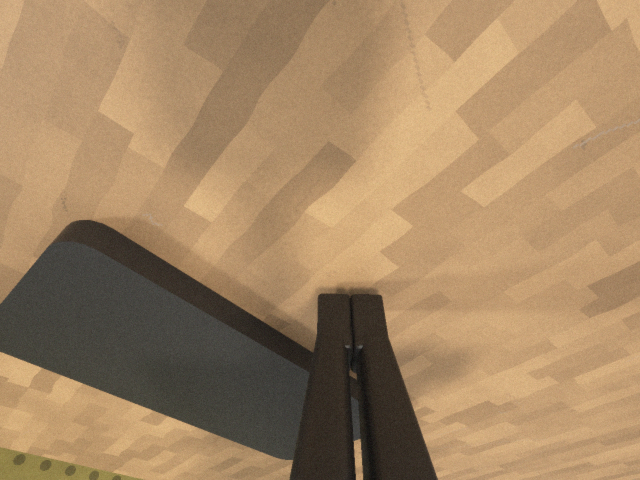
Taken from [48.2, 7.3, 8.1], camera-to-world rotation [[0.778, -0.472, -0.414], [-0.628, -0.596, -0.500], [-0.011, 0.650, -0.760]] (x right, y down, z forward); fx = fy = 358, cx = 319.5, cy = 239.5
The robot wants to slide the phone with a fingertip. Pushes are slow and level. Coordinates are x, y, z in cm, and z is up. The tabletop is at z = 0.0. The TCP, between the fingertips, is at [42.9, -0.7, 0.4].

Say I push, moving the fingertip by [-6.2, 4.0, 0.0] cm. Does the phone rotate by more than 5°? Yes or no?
Yes

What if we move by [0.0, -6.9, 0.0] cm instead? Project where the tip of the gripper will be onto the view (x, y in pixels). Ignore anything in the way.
[442, 386]

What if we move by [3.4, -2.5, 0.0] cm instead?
[474, 305]

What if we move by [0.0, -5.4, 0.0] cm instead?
[425, 373]
